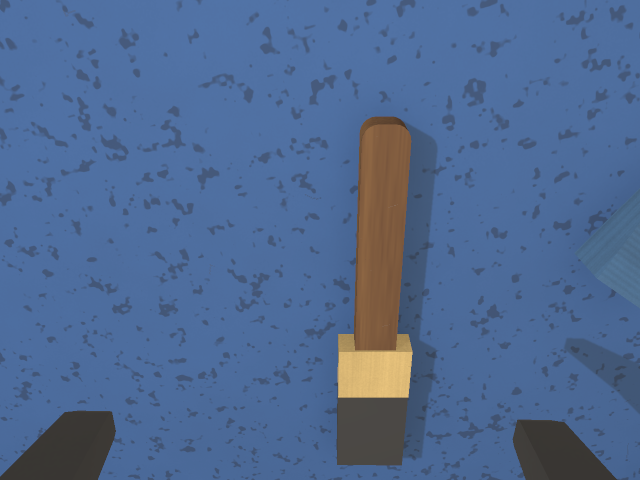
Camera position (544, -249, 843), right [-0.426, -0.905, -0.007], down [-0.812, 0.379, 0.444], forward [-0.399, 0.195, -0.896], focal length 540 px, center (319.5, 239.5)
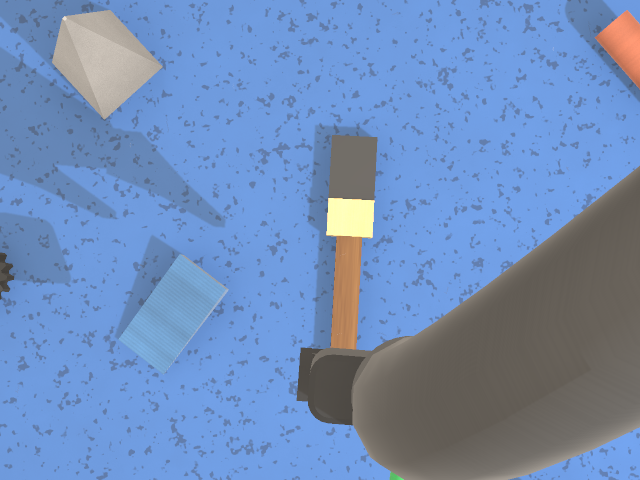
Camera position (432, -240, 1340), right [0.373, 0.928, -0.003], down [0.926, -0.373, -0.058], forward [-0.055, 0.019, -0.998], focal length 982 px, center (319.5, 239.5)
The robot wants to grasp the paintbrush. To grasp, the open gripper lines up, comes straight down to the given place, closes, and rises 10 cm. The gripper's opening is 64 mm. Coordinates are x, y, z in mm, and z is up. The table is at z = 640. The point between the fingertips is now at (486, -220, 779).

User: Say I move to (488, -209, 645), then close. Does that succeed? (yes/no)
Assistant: no

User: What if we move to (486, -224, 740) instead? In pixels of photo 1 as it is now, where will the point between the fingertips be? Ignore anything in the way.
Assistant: (334, 287)

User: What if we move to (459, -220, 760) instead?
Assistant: (370, 443)

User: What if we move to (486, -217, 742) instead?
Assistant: (307, 303)
